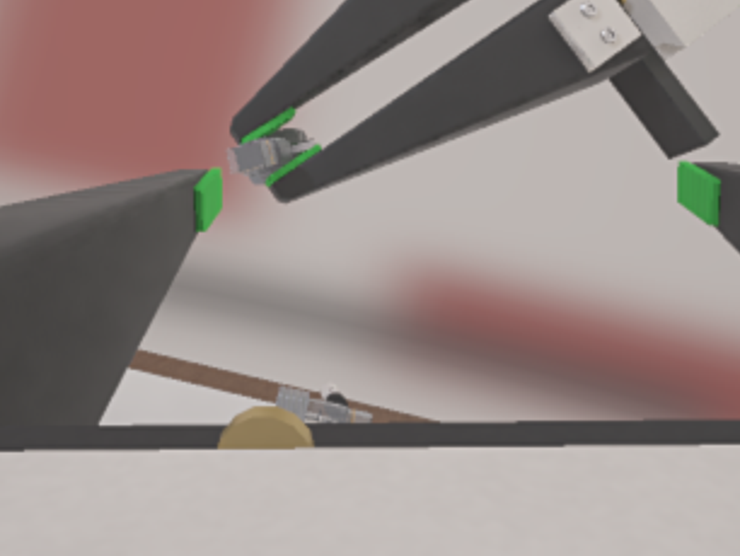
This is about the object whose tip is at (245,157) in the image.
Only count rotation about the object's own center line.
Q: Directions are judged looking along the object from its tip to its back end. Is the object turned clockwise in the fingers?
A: yes
